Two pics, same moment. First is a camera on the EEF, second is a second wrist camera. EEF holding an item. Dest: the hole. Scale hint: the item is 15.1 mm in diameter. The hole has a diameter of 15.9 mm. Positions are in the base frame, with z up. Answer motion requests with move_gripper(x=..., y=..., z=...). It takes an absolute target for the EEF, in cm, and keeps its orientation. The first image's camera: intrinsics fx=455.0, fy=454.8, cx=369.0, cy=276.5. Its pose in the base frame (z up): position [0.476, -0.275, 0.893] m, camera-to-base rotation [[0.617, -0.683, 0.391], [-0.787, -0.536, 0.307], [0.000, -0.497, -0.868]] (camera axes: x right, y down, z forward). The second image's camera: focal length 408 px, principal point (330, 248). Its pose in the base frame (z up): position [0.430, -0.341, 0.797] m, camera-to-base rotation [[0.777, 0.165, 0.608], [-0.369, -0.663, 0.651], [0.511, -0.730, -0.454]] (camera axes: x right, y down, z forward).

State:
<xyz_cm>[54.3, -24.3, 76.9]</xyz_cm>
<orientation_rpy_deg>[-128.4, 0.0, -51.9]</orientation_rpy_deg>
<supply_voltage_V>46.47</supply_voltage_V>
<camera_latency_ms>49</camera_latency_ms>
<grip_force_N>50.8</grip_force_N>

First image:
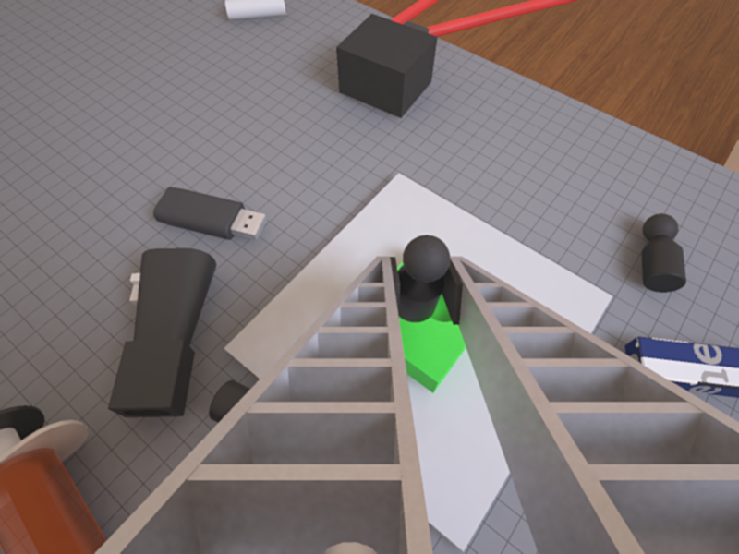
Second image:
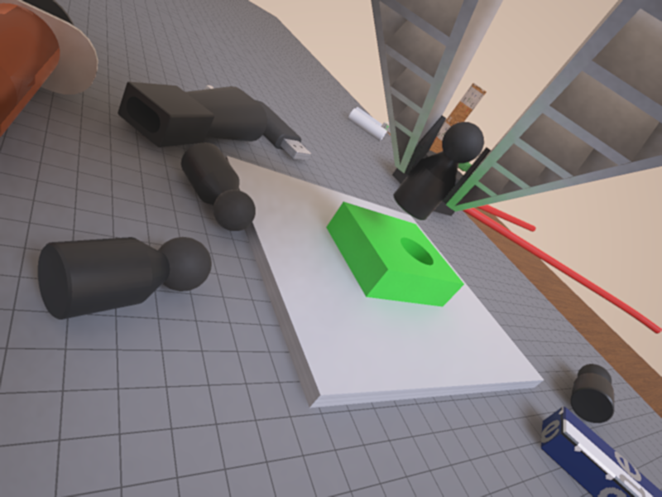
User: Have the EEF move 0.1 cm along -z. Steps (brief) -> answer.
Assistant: Now at [54.3, -24.3, 76.9]
Move by [0.0, 0.0, -0.1]
x: 54.3 + 0.0 = 54.3
y: -24.3 + 0.0 = -24.3
z: 76.9 - 0.1 = 76.8
So: move_gripper(x=54.3, y=-24.3, z=76.8)
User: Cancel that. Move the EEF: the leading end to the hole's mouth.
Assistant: move_gripper(x=55.6, y=-24.8, z=75.5)
